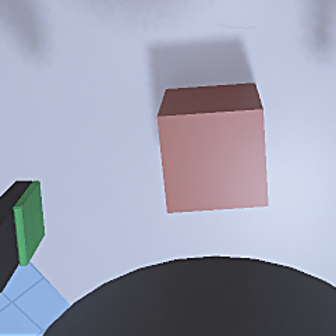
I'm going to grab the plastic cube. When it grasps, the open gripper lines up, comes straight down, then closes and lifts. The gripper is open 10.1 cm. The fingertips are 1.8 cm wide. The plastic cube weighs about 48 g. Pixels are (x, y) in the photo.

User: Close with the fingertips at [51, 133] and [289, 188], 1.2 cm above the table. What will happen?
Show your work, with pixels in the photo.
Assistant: Way in: clear.
The fingers overlap it by 2.6 cm from their tips.
Width at the pads: 3.7 cm
Once gripped, the pads press on it head-on.
Weight: about 48 g
Center of mass: [213, 143], 1.5 cm horizontally from the middle of where it's gripped
The pads can hold that.
Answer: It's held firmly, and lifts cleanly.
